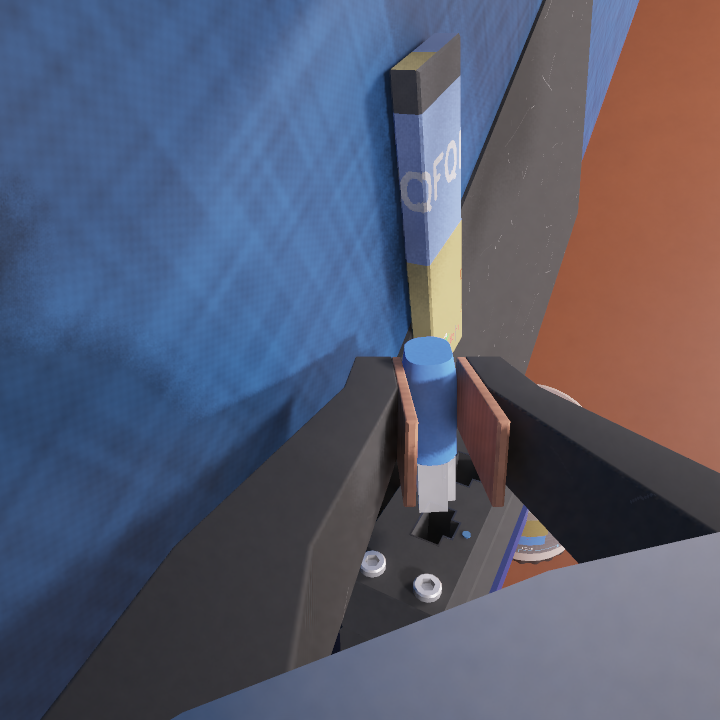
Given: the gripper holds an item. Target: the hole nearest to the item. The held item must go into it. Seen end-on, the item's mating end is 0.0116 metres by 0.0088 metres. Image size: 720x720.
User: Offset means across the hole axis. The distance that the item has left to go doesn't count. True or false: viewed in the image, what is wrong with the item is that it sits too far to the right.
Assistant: False
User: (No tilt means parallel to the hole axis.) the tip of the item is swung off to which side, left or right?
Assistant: right
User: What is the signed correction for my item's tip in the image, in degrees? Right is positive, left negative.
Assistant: -4°
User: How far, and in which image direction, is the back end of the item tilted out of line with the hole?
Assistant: 4° to the left
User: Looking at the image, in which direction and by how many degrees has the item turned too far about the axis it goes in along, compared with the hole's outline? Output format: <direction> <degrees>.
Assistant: counterclockwise 28
